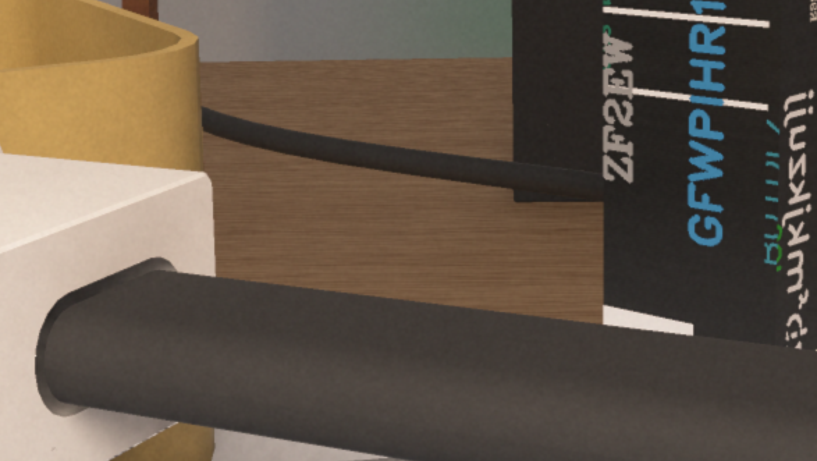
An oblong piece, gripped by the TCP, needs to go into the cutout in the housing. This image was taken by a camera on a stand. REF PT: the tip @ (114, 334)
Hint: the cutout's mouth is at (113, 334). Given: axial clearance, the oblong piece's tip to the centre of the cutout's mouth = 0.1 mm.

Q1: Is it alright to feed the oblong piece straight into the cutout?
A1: Yes. It's lined up and straight, so push it straight in.
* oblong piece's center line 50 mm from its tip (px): (588, 403)
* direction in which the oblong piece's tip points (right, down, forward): [-0.85, -0.08, 0.52]
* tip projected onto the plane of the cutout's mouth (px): (113, 334)
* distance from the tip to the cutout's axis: 0 mm
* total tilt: 0°
